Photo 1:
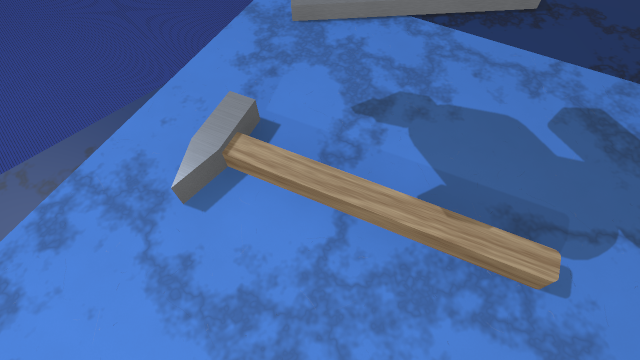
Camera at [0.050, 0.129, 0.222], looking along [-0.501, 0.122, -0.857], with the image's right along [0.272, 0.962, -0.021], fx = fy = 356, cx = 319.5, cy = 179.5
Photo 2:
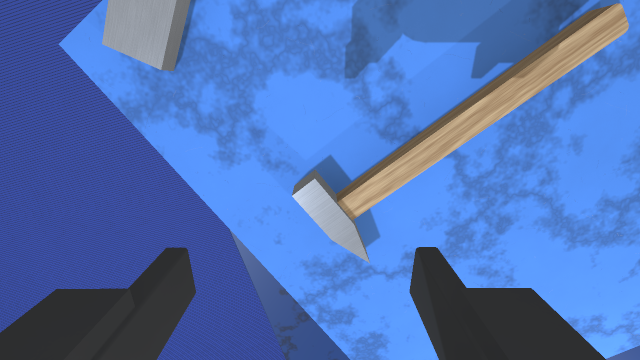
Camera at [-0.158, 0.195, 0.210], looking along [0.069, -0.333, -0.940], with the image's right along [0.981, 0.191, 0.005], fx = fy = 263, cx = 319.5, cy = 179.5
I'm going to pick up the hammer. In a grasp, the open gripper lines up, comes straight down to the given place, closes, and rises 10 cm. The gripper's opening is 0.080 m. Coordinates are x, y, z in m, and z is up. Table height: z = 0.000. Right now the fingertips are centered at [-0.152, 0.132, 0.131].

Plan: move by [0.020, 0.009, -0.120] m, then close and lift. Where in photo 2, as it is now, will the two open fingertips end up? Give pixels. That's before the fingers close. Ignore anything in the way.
[287, 164] and [389, 164]

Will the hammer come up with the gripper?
No.

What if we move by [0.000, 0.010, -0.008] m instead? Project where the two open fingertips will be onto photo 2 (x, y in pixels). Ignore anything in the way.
[203, 234] and [412, 234]

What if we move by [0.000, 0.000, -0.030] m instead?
[221, 228] and [390, 228]

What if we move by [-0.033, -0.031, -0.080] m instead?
[195, 221] and [312, 221]

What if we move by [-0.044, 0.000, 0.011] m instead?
[35, 271] and [289, 271]

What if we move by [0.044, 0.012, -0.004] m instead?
[317, 254] and [528, 253]

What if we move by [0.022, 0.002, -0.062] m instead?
[277, 203] and [412, 203]
